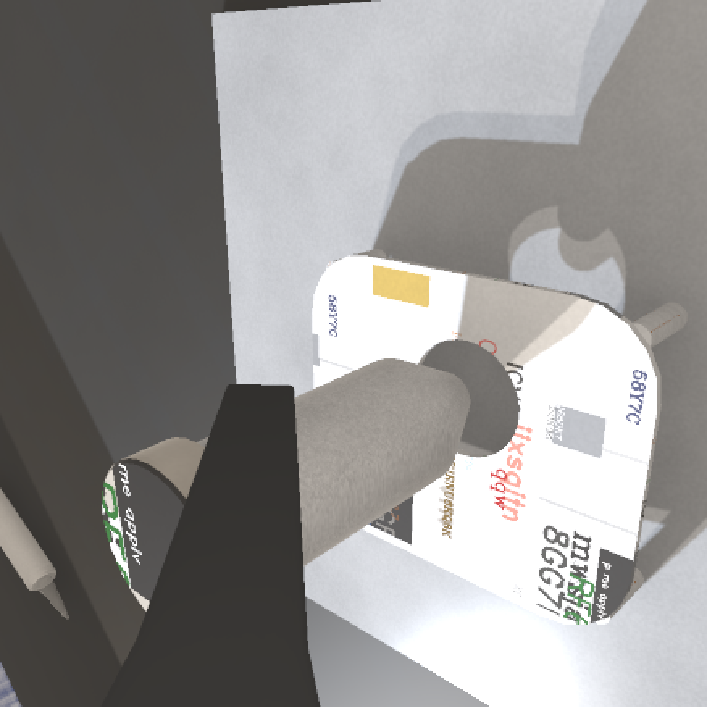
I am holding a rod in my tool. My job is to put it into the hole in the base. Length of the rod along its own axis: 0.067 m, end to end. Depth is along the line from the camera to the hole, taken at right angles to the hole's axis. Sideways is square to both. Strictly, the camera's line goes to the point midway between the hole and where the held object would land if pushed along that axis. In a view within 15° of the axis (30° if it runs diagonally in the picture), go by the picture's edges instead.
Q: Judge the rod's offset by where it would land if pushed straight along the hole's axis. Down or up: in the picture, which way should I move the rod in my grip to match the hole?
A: down
